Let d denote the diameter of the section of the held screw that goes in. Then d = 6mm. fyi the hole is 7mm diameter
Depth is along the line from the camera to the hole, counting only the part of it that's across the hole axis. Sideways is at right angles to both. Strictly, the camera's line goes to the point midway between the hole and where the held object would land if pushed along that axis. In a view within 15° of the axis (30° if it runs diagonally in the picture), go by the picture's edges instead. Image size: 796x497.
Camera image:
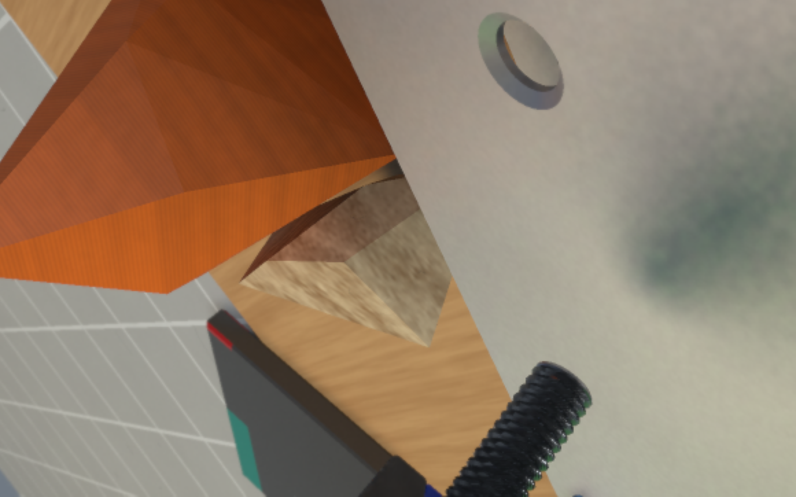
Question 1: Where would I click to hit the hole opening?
(519, 62)
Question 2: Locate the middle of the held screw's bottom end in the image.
(565, 382)
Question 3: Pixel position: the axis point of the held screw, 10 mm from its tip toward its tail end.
(499, 477)
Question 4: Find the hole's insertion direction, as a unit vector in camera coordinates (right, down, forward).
[0.64, -0.52, 0.57]
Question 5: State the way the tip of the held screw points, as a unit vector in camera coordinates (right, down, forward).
[0.55, -0.65, 0.53]
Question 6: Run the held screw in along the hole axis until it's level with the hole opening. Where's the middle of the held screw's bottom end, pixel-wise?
(634, 309)
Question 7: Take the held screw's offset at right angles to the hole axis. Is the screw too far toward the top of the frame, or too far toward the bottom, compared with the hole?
Too far toward the bottom
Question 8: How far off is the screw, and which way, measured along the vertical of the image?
23 mm toward the bottom
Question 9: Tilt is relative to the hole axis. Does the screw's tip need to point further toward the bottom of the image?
Yes
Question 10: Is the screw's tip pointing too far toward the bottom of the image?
No
